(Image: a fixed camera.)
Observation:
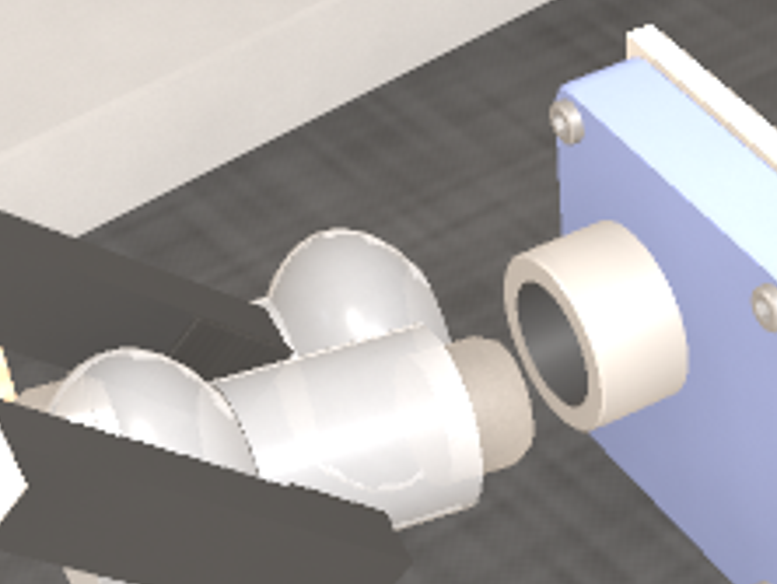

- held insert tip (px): [507, 396]
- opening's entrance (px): [551, 344]
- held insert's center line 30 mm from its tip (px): [313, 453]
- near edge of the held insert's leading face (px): [526, 388]
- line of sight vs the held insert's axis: 70°
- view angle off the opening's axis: 68°
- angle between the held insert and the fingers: 39°
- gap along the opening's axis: 10.7 mm
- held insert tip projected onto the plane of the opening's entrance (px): [571, 368]
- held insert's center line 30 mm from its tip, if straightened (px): [323, 476]
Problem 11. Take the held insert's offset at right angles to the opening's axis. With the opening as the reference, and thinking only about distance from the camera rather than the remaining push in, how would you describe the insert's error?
Closer to the camera than the target
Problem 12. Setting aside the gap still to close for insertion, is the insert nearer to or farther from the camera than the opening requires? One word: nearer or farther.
nearer
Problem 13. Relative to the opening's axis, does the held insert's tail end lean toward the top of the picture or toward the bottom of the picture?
up
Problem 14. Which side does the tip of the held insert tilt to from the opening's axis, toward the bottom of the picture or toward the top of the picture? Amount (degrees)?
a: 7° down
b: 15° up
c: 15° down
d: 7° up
a
